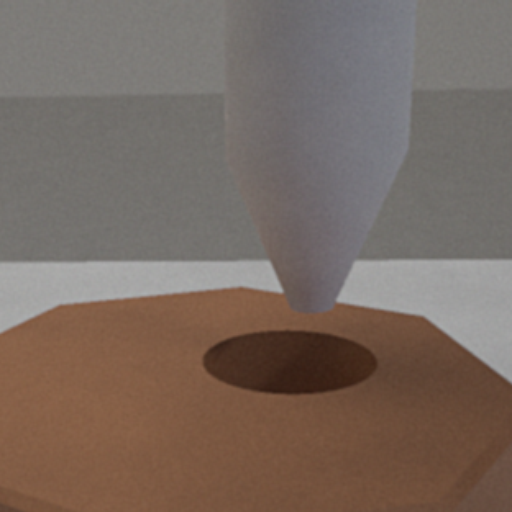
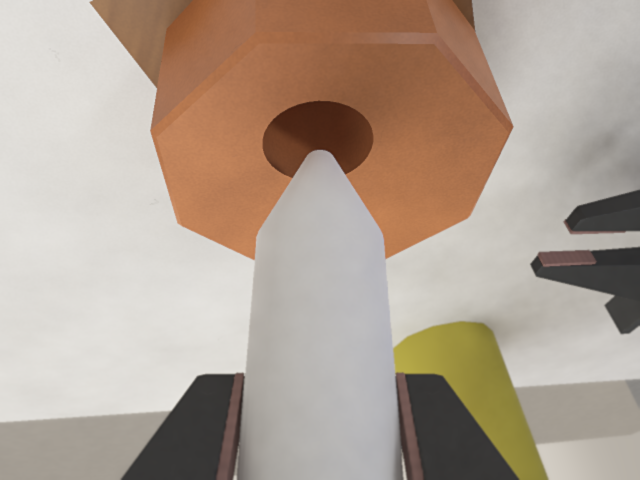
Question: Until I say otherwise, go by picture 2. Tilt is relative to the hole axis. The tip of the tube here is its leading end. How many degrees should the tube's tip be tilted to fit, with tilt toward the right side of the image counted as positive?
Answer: -4.1°
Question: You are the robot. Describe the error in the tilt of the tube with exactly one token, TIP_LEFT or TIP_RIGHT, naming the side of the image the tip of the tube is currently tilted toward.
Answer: TIP_RIGHT
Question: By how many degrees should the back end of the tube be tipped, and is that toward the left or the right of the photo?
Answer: 4.1°, toward the right.
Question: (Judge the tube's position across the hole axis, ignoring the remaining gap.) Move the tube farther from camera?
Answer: Yes
